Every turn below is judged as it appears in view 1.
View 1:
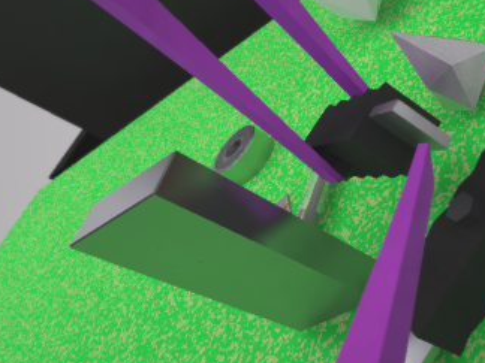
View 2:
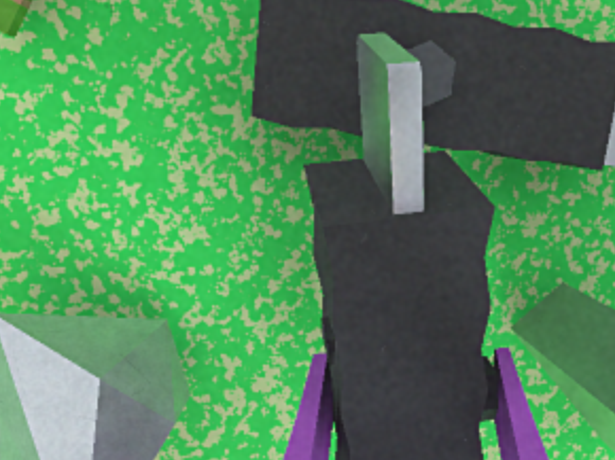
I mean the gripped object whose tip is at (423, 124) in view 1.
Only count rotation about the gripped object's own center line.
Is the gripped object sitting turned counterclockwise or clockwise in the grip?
counterclockwise
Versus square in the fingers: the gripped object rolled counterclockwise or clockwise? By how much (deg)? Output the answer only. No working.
12° counterclockwise
